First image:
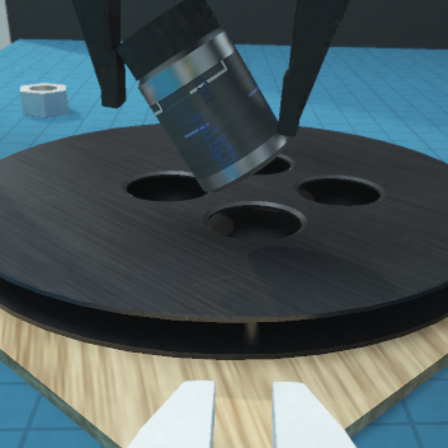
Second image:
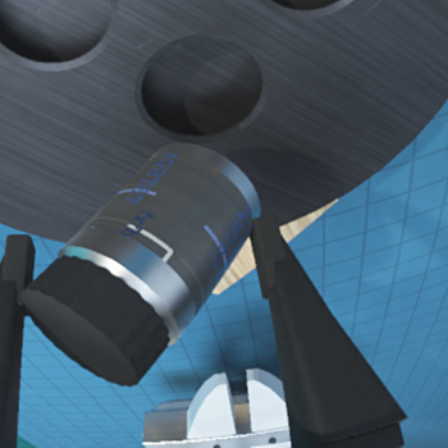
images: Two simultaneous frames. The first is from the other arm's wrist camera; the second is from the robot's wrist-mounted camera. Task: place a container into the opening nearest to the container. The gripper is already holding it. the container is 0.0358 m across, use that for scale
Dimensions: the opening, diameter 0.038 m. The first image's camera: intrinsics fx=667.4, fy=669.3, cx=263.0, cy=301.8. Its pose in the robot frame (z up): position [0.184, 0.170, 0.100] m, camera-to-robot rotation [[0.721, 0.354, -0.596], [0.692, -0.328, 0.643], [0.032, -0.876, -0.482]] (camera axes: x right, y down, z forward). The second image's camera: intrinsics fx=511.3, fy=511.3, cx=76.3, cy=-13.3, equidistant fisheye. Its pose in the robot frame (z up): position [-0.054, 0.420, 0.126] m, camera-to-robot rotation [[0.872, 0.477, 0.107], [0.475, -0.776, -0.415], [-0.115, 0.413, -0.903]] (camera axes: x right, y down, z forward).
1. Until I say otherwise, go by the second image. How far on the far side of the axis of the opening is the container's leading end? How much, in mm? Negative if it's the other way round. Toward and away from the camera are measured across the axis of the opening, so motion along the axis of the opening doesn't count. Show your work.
The second image: leading end at (205, 188), opening at (202, 93)
The first image: leading end at (247, 168), opening at (254, 219)
Let g be the gap along the axis, d the offset away from the second image's camera, and s the offset to the right in the second image
s ≈ -2.7 mm
In the second image it looks 27.5 mm out along the axis: 0.6 g + 0.8 d + 0.01 s = 27.5
In the first image it looks 18.3 mm out along the axis: 0.93 g - 0.37 d - 0.01 s = 18.3
Solving: g = 25.7 mm, d = 15.2 mm
Answer: 15.2

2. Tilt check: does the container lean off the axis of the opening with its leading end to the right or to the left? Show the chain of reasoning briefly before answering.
Leading end at (205, 188)
50 mm back along its center line: (96, 319)
If it were straight, that would be at (219, 347)
The difference has a component of 121.9 px to the left
At about 4.49 px/mm, that's 121.9 / 4.49 = 27.1 mm
Its tail end leans asin(27.1 / 50) = 33° that way, so its leading end points to the right
Answer: Right

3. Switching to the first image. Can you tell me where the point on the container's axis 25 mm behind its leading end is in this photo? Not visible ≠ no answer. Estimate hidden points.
(210, 107)

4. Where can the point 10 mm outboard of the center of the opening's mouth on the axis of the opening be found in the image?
(255, 195)

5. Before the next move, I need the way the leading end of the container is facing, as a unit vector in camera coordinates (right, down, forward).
[0.51, 0.79, 0.34]

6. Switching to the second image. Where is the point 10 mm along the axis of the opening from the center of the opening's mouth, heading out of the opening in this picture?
(205, 113)

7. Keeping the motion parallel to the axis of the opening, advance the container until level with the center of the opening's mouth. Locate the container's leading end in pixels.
(199, 131)

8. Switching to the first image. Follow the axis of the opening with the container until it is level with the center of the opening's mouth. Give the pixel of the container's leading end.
(246, 233)
